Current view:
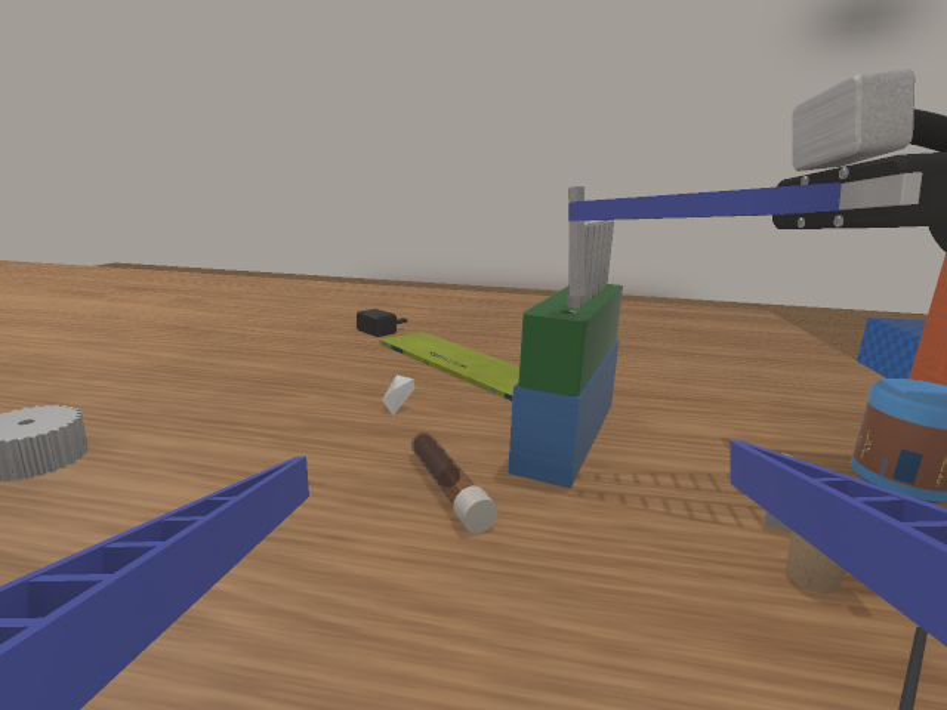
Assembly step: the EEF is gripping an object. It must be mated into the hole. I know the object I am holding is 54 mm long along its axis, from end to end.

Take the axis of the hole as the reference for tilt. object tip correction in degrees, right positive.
-5
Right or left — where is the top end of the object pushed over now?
It is pushed over to the left.
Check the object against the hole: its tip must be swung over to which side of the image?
Left
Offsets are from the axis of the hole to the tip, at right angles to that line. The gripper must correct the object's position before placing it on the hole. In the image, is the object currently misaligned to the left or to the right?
To the right
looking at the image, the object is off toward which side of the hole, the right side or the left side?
the right side
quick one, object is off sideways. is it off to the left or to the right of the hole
to the right
